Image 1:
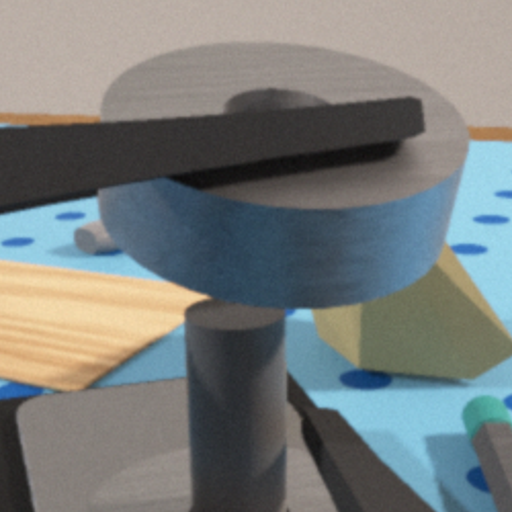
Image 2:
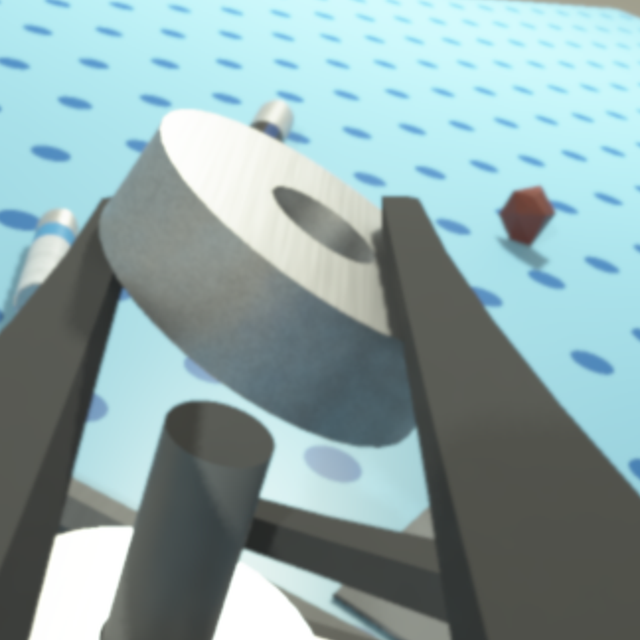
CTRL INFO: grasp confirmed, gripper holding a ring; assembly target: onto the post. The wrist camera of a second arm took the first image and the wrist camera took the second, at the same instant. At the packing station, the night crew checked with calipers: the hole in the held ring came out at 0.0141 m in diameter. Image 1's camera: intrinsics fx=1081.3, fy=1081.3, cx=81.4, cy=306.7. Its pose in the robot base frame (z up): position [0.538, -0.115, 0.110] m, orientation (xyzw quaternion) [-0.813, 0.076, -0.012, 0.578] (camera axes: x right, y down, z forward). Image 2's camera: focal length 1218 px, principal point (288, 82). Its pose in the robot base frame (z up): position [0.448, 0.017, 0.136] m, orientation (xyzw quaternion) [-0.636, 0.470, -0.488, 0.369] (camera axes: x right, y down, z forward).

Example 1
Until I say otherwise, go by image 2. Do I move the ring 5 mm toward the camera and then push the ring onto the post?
Not yet. Swing the ring's top 17.6° left and 2.9° toward the camera, pivoting on its lower end. Then make that move, and push it straight on.
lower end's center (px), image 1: (268, 209)
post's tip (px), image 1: (234, 311)
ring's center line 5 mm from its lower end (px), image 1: (273, 174)
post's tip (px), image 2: (220, 432)
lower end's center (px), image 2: (259, 313)
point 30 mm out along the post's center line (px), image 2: (292, 195)
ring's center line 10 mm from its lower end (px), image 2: (308, 245)
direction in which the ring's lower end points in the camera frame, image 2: [-0.55, 0.81, 0.20]
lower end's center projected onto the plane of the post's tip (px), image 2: (229, 413)
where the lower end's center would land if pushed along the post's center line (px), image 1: (269, 309)
